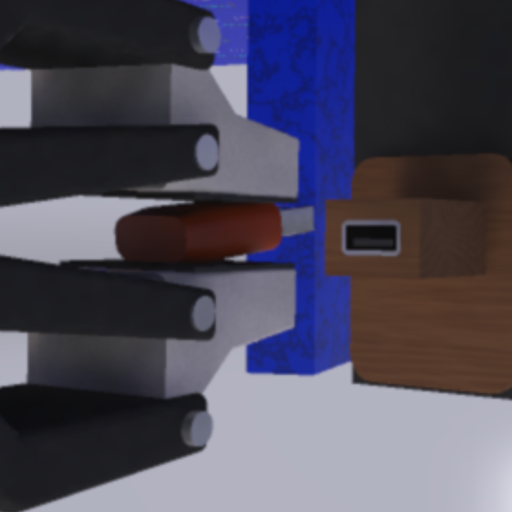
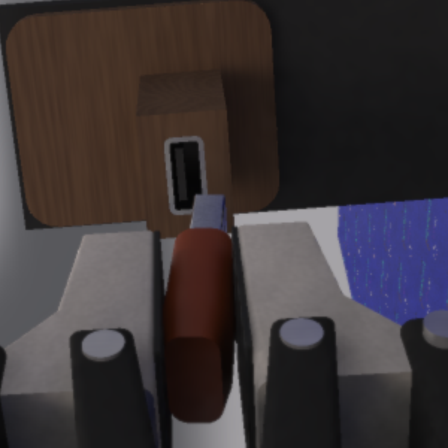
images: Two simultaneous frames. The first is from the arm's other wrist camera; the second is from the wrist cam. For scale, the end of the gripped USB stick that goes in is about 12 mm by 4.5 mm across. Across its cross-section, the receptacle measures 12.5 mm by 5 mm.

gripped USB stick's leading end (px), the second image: (212, 229)
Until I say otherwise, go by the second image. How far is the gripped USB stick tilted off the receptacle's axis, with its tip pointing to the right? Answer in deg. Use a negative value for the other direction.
6
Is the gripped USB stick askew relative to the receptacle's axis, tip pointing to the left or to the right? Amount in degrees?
right, 6°
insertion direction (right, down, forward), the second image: [0.00, -0.29, 0.96]
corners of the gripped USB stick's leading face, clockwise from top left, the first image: (255, 204), (313, 204), (314, 231), (257, 229)
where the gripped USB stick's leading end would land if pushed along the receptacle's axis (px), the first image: (367, 219)
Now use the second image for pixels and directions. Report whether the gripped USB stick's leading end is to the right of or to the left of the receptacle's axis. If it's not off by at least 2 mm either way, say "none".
right
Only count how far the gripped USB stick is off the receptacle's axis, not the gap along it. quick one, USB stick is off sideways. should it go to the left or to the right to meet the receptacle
to the left
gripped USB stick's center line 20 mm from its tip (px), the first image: (211, 229)
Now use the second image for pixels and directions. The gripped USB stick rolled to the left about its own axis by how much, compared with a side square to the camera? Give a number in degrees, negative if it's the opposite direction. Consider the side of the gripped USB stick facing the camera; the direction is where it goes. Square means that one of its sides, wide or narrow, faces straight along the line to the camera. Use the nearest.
9
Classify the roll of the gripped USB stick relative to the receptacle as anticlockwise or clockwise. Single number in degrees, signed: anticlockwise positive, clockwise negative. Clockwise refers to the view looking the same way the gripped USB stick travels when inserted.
-1
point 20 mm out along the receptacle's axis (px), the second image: (188, 224)
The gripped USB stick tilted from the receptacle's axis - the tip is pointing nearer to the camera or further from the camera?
nearer
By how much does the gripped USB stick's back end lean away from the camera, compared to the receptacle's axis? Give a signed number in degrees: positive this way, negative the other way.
7
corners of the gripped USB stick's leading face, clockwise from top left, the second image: (194, 194), (225, 193), (229, 263), (199, 263)
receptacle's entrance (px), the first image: (370, 237)
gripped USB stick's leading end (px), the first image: (285, 217)
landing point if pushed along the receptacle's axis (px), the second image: (206, 170)
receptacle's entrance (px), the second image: (186, 175)
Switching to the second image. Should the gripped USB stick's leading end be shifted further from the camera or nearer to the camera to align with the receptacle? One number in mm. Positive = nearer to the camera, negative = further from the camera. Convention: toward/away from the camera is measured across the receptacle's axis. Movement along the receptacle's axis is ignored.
-0.8
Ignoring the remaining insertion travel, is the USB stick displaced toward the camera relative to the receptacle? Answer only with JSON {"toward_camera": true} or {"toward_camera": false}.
{"toward_camera": true}
